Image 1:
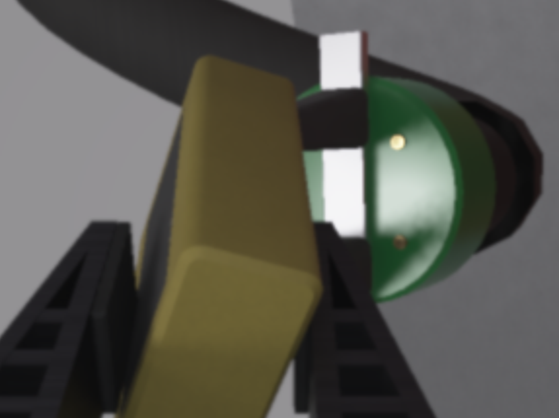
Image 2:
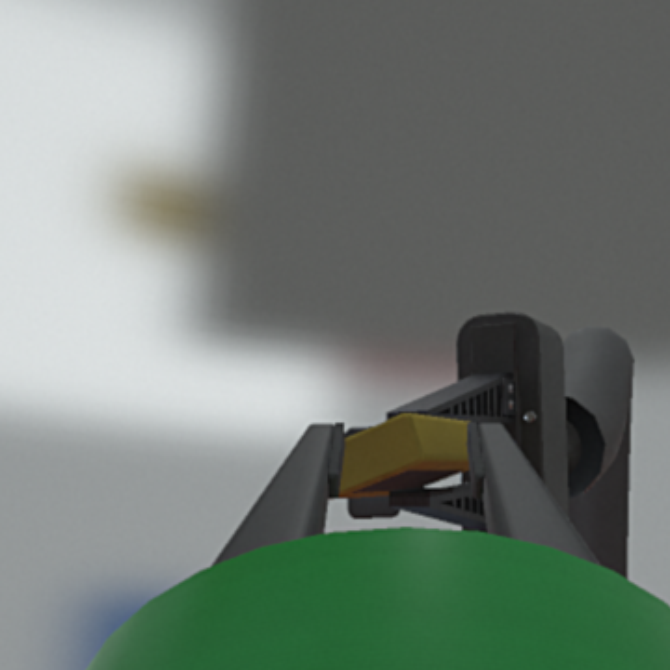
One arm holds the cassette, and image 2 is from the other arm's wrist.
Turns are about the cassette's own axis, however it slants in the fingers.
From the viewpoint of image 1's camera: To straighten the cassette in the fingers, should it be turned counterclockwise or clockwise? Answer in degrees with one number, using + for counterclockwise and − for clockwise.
19
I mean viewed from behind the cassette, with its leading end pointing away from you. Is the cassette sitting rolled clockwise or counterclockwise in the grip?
Clockwise
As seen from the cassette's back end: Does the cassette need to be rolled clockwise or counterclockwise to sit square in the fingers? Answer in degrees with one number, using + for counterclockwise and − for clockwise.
19
